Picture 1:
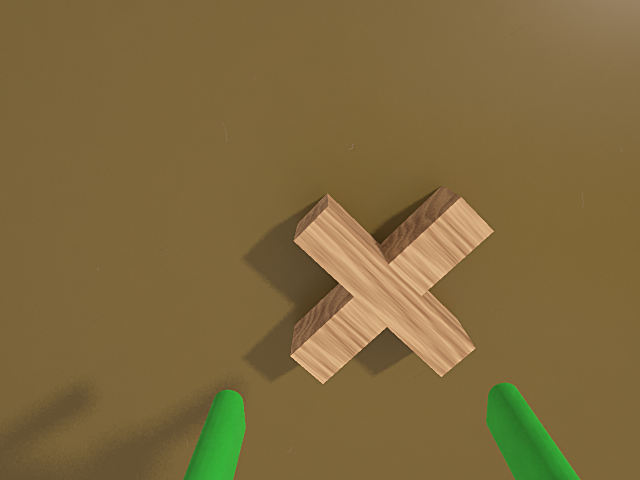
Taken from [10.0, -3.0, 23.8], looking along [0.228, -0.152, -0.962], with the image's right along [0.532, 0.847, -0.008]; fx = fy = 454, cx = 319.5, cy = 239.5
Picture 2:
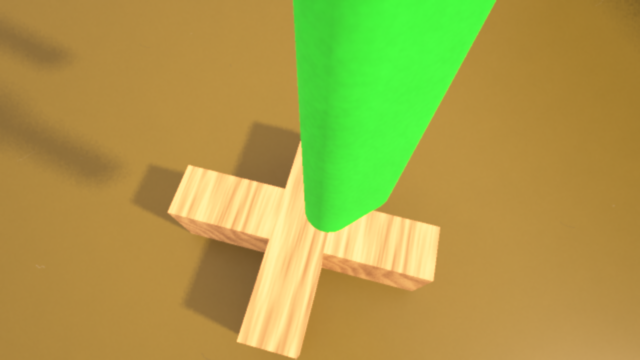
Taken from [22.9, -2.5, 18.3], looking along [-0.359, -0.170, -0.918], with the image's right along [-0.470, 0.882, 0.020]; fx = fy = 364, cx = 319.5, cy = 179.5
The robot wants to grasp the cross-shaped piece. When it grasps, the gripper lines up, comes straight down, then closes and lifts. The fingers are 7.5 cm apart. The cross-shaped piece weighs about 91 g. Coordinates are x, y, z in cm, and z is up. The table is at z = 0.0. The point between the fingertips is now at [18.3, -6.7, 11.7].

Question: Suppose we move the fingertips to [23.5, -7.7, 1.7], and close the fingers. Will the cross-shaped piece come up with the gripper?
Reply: No.

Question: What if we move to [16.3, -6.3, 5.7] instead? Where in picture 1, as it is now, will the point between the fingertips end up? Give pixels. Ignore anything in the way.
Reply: [335, 283]

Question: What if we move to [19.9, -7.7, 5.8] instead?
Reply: [352, 362]

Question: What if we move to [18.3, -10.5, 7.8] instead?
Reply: [275, 391]

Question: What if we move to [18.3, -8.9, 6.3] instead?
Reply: [309, 354]

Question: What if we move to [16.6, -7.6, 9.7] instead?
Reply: [311, 351]

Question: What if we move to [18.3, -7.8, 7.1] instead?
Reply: [332, 351]

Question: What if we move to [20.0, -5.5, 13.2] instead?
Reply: [435, 469]
